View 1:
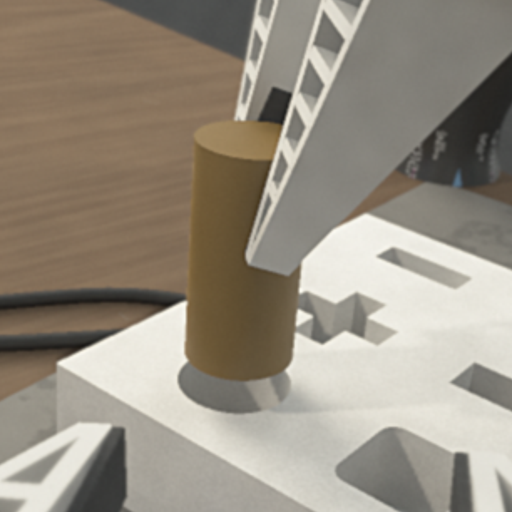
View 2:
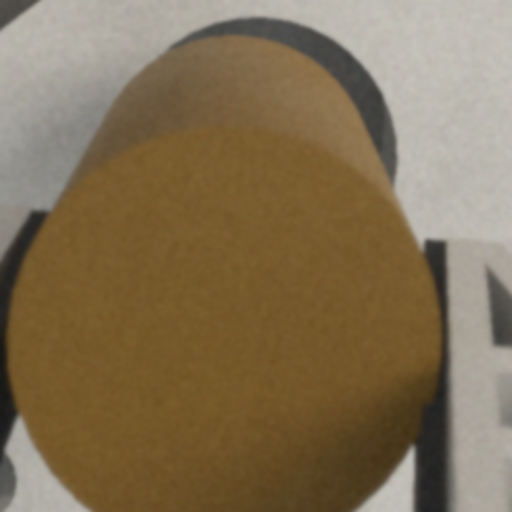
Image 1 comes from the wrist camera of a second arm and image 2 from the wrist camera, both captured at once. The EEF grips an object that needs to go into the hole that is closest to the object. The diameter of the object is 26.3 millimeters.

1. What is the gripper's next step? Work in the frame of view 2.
Shift the object 2.0 mm right. Then slide it straight in.
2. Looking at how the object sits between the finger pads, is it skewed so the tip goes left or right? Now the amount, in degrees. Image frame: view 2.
5° left
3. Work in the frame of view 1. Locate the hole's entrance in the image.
[234, 380]
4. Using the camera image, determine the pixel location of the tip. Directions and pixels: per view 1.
[239, 351]
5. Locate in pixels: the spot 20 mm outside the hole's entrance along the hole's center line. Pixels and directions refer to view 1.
[241, 309]
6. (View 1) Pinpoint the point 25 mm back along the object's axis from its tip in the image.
[245, 258]
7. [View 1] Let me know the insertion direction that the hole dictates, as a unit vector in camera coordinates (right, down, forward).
[-0.12, 0.90, 0.42]
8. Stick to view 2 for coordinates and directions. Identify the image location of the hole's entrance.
[256, 157]
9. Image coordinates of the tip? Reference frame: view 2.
[232, 175]
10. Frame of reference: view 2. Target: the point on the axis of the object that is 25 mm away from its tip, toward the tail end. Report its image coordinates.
[230, 235]
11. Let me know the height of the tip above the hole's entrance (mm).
9.6
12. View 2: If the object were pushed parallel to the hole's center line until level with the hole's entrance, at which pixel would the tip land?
[236, 156]
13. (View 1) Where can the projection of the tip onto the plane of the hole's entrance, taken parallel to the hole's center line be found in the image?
[236, 385]
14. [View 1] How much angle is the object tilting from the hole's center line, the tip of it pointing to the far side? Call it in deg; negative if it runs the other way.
-1
